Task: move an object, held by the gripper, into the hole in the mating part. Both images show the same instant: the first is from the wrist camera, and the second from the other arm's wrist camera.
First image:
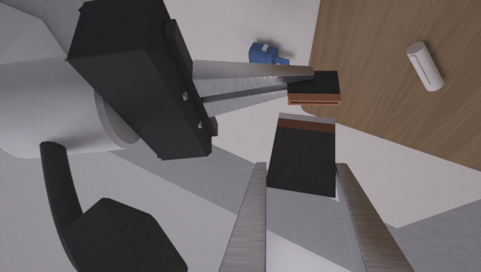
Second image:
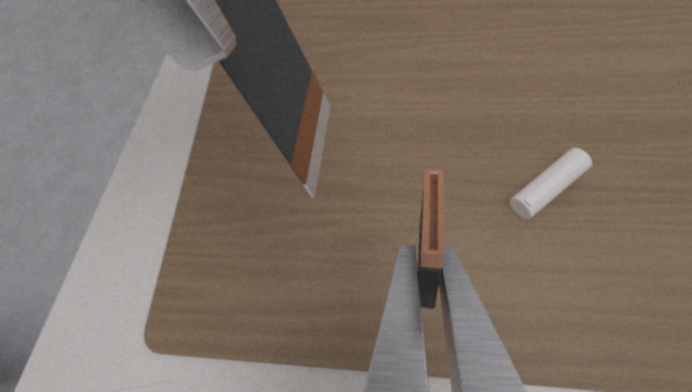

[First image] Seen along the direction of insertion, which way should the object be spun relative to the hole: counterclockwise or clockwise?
It should be spun clockwise.

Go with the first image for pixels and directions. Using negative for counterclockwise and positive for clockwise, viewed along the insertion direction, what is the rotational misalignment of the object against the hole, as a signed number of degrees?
-2.1°

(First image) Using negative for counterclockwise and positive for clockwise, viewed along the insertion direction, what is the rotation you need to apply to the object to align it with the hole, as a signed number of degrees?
+2.1°

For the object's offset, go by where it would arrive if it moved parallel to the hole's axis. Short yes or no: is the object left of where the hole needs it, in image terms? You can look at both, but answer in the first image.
Yes

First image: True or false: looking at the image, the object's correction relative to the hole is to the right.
True

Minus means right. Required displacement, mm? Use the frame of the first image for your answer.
-4.4 mm

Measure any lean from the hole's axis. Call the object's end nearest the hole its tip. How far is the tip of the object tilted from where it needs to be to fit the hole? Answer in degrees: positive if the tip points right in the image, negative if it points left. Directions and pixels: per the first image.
+5.8°

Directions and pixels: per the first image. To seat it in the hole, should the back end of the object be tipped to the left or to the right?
right

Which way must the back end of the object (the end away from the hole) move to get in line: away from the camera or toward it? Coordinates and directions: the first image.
Away from the camera

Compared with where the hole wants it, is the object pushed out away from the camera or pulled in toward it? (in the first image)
Pulled in

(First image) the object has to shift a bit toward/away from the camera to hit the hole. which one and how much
away, 27.1 mm
